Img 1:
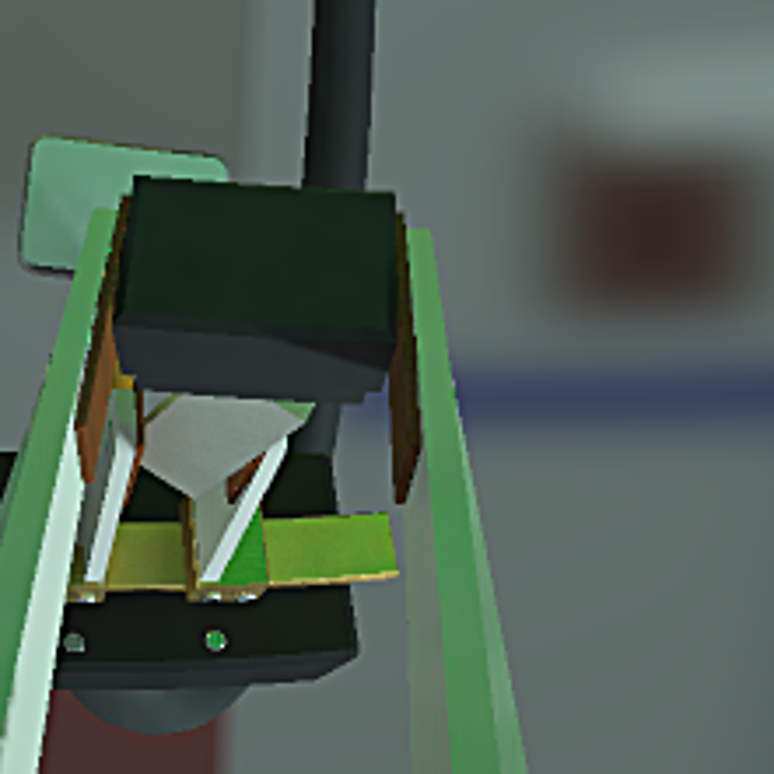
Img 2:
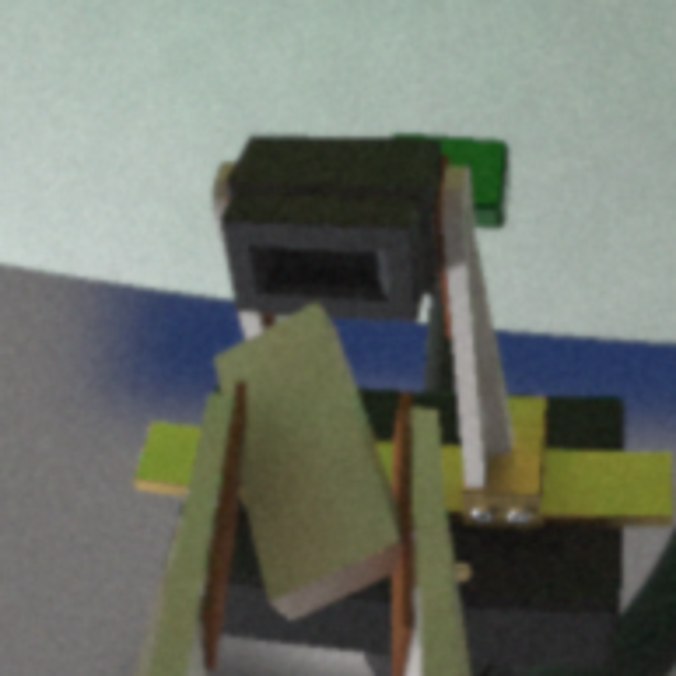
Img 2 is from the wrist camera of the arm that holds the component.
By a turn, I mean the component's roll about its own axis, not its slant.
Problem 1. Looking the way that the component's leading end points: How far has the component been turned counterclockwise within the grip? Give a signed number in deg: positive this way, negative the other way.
31
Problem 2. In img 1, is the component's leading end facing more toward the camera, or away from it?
Toward
